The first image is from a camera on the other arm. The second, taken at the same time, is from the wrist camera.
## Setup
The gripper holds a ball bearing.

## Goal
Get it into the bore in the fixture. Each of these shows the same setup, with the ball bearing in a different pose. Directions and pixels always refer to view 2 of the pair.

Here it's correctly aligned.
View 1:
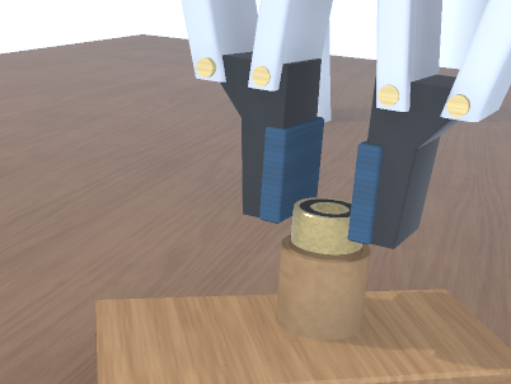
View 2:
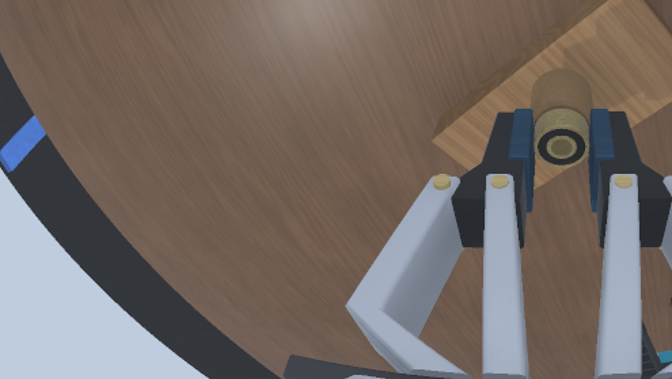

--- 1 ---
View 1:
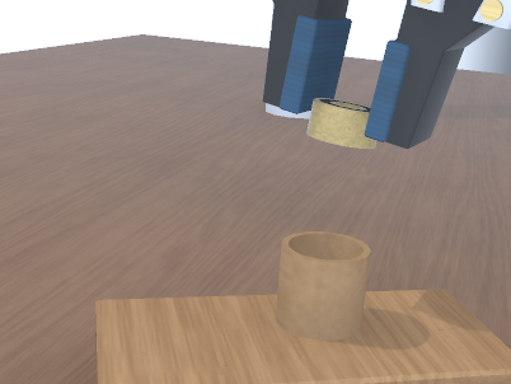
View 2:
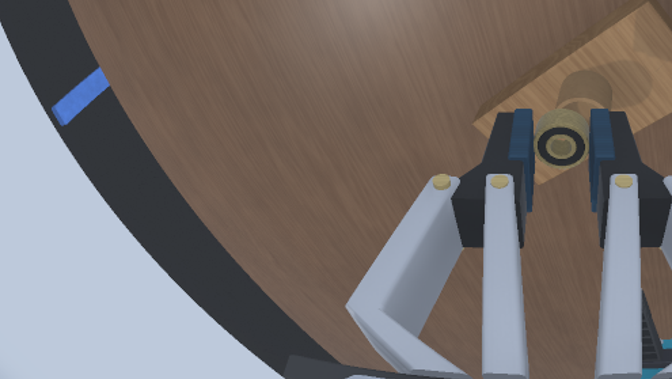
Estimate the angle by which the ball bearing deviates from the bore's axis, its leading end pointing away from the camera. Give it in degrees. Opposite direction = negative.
5.6
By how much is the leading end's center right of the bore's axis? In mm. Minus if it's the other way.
-6.0
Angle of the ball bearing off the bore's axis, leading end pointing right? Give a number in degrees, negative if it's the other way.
-3.7
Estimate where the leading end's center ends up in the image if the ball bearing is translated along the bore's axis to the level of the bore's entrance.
(571, 92)

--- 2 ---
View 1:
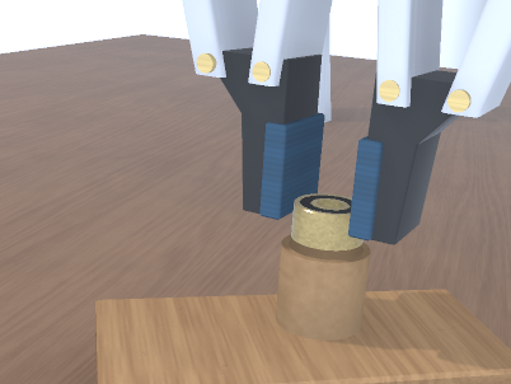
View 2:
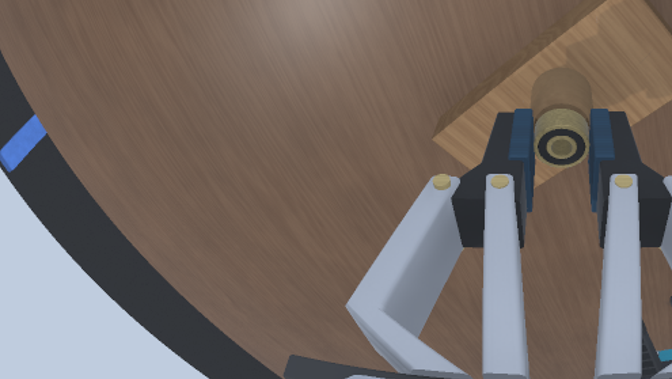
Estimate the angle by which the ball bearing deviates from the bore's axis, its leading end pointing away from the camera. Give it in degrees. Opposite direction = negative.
0.0
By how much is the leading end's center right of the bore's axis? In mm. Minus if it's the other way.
0.0
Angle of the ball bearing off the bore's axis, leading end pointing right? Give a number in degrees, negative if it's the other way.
0.0
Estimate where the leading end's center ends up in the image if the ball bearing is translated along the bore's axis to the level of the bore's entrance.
(561, 126)

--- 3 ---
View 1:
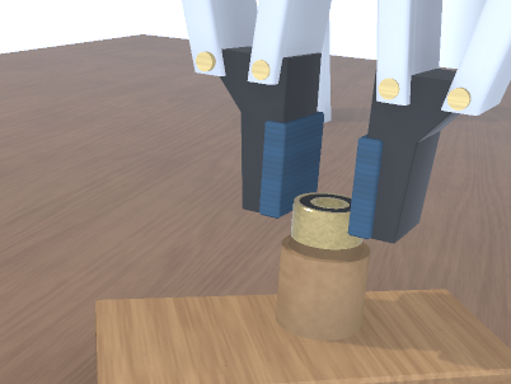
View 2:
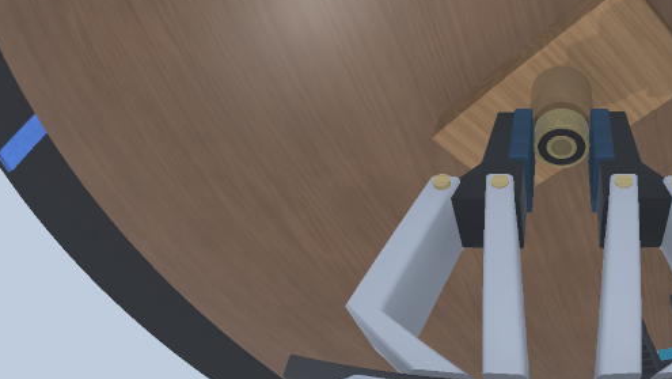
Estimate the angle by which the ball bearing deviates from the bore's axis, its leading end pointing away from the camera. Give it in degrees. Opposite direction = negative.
0.0
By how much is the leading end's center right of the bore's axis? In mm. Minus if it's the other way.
0.0
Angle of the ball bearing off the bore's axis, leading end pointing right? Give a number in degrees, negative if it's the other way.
-0.1
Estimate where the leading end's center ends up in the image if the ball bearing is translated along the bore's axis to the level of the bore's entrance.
(561, 125)
